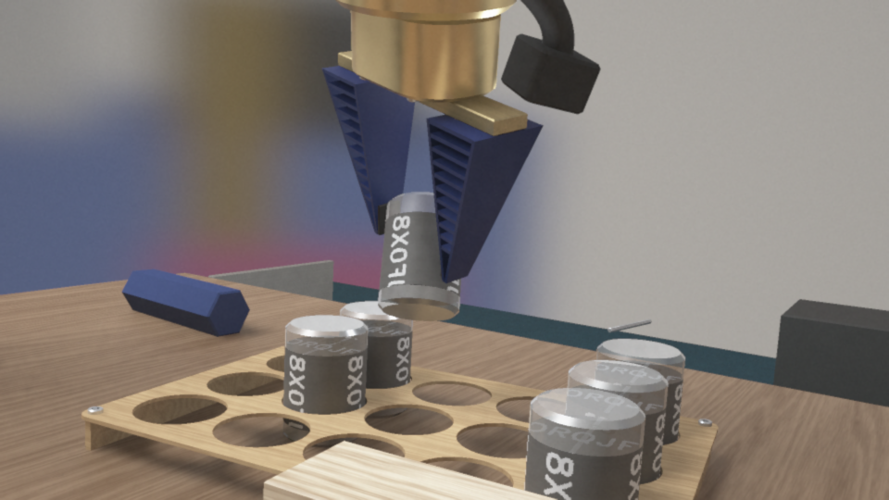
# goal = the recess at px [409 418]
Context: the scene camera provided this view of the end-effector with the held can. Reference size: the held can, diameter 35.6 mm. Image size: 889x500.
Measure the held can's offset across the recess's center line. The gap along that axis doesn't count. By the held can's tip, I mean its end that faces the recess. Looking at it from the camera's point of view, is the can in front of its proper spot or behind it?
behind
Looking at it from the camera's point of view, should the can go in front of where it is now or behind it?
front
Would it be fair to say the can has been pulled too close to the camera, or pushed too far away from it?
pushed
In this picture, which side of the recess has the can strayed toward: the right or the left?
It has strayed toward the right.
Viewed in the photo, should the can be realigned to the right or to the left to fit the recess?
Left
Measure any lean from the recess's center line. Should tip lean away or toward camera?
away
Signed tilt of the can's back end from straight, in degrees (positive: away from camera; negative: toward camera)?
+25°
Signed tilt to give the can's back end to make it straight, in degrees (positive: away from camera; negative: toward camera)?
-25°
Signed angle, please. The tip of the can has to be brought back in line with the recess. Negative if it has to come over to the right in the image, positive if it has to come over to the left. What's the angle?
-2°
